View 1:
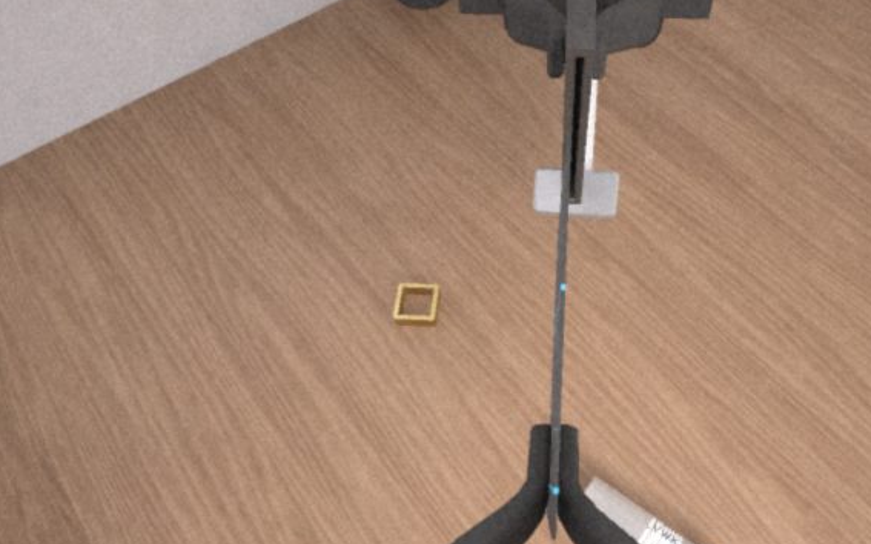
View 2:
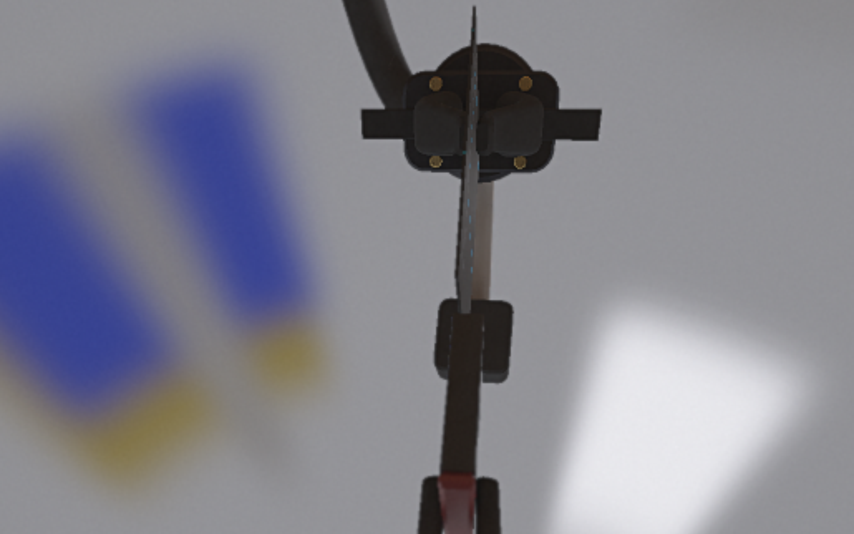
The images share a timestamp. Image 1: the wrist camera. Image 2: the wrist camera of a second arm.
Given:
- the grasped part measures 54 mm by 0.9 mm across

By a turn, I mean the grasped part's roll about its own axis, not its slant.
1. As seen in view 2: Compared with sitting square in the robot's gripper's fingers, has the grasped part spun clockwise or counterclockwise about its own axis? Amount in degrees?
counterclockwise, 2 deg
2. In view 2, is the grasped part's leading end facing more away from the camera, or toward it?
toward
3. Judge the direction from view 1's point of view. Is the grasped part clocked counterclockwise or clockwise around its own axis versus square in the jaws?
clockwise
